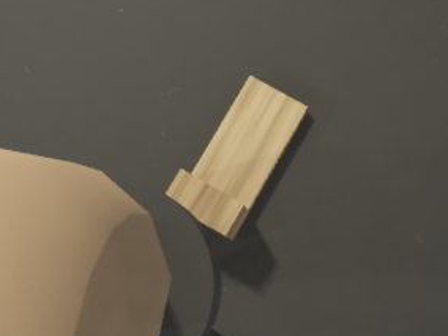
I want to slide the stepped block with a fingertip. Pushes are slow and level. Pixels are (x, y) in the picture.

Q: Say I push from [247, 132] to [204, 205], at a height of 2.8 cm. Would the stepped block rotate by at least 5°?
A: No
